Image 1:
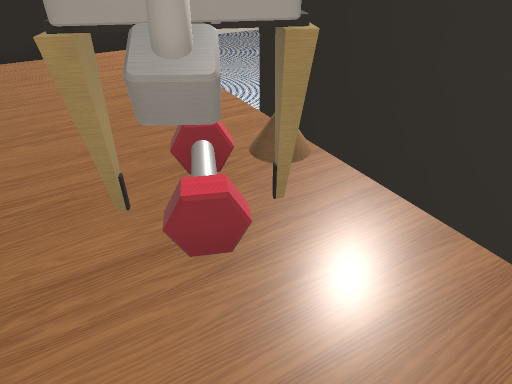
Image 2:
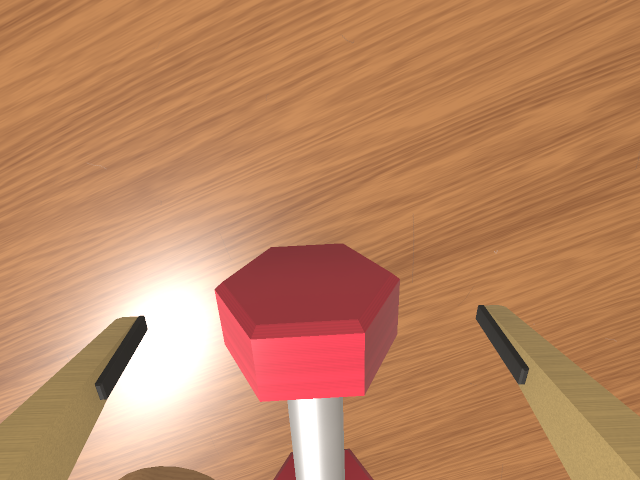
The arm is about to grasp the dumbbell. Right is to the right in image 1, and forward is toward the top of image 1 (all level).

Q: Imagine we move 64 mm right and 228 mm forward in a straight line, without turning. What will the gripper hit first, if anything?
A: The dumbbell
